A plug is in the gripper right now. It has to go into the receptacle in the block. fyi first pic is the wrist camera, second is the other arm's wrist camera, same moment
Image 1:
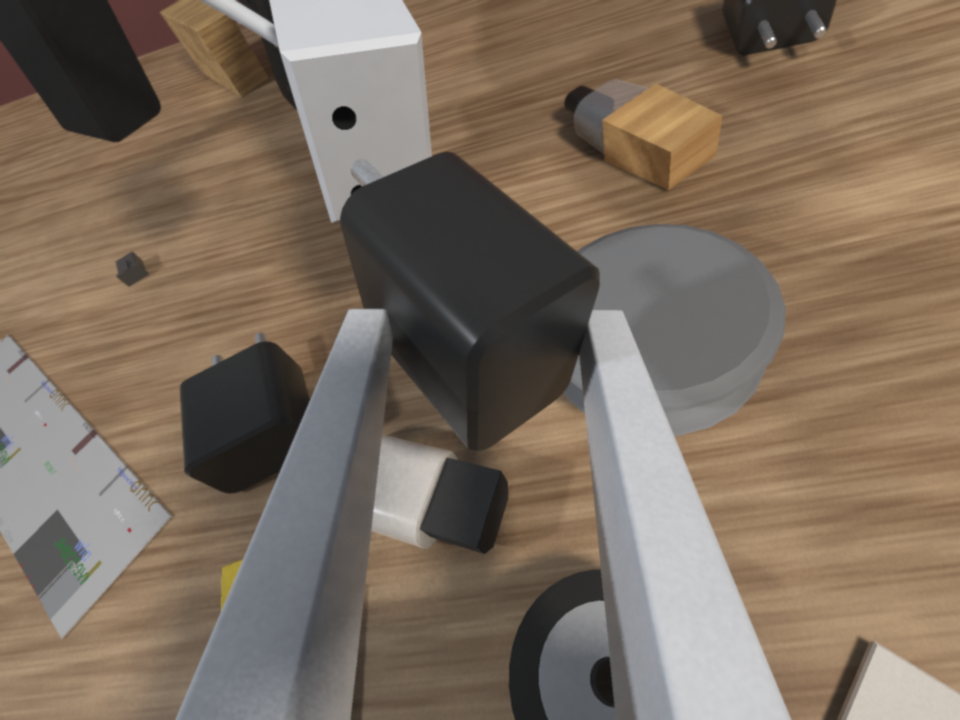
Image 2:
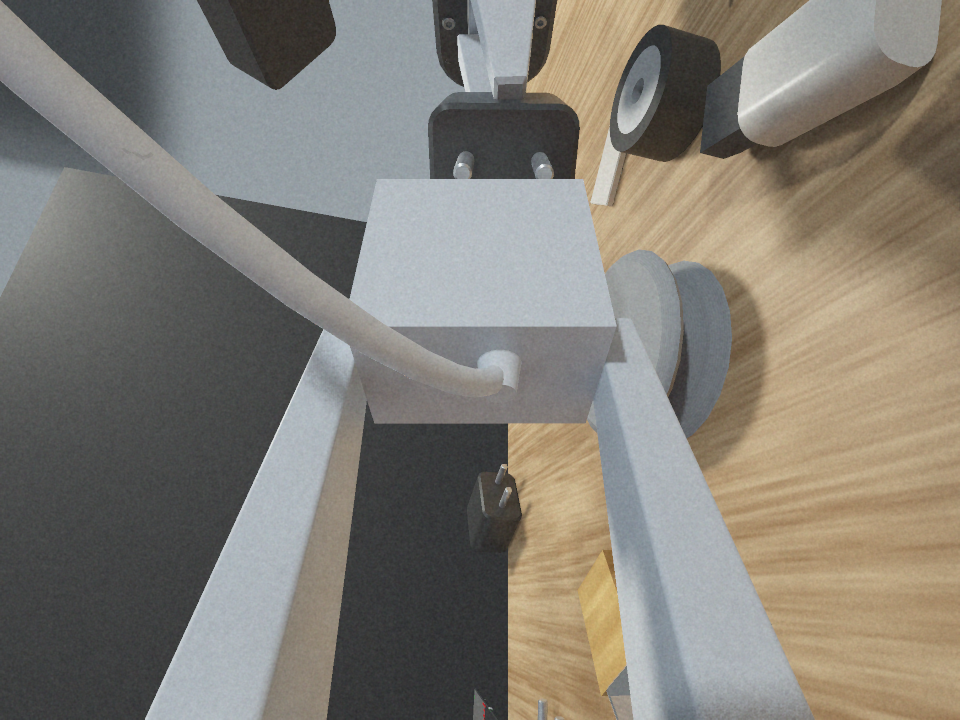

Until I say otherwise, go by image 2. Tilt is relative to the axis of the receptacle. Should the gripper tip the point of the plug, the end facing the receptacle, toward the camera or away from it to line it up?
Away from it
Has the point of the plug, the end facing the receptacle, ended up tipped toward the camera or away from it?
Toward the camera
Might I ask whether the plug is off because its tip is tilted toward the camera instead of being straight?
Yes
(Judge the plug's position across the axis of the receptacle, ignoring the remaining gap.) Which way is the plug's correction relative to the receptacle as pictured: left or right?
Left
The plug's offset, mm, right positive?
2.3 mm
